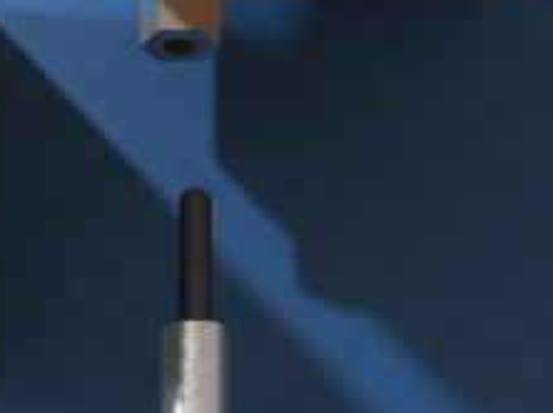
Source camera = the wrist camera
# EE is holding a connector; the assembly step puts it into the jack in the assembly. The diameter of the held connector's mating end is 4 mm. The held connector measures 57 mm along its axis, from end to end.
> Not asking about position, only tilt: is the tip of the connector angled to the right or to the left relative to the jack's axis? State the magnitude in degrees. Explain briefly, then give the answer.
Tip at (195, 192)
20 mm back along its center line: (194, 346)
If it were straight, that would be at (195, 351)
The difference has a component of 0.5 px to the left
At about 8.17 px/mm, that's 0.5 / 8.17 = 0.1 mm
Its back end leans asin(0.1 / 20) = 0° that way
Answer: 0 degrees

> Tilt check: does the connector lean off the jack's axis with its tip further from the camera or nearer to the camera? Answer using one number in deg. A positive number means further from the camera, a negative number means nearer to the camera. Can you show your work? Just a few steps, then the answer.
If it were straight, the connector would be seen about 73° from end-on
It's seen about 65° from end-on
Its back end leans 73 - 65 = 8° nearer to the camera, so its tip points further from the camera
Answer: 8

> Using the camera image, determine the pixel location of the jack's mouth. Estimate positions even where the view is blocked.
(180, 46)

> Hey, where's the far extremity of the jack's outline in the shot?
(180, 54)

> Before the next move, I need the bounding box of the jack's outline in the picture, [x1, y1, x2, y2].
[163, 39, 196, 54]

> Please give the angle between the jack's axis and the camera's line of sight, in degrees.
65

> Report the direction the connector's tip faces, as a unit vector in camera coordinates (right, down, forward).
[0.00, -0.98, 0.20]

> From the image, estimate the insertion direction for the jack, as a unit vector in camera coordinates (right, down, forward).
[0.00, -1.00, 0.05]

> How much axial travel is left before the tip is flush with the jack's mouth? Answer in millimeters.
18.9 mm

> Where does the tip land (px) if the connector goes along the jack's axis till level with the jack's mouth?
(195, 44)
